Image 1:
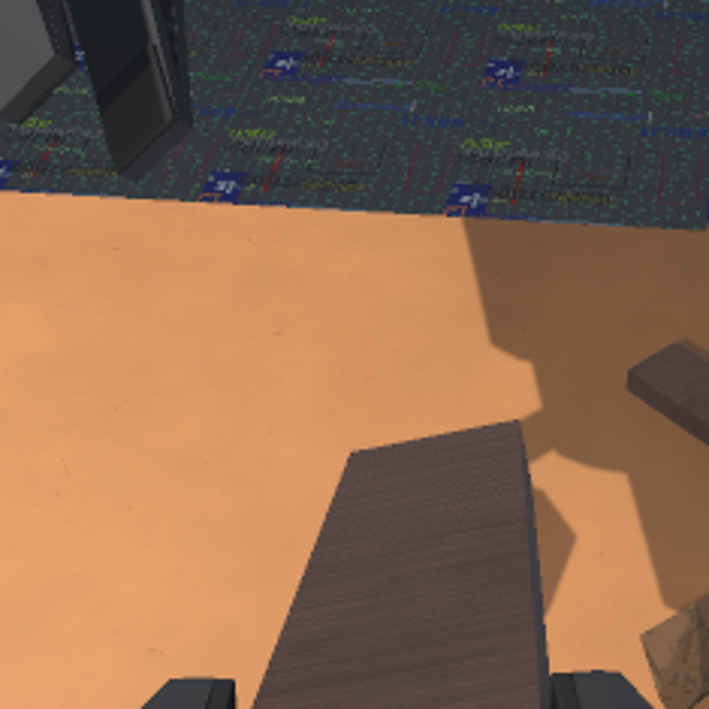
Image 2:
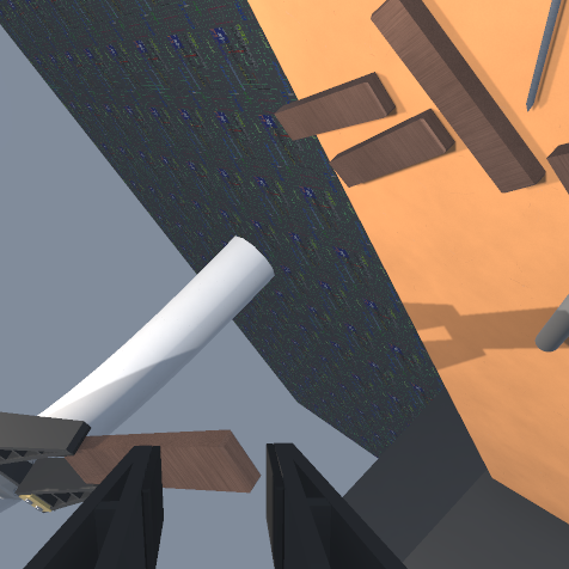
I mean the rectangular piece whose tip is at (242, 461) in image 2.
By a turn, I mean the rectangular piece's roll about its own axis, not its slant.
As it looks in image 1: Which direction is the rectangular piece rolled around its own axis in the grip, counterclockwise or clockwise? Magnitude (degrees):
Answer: Counterclockwise, 11°
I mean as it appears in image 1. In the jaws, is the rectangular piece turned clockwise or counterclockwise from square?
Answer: Counterclockwise
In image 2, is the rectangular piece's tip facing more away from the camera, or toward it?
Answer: Toward
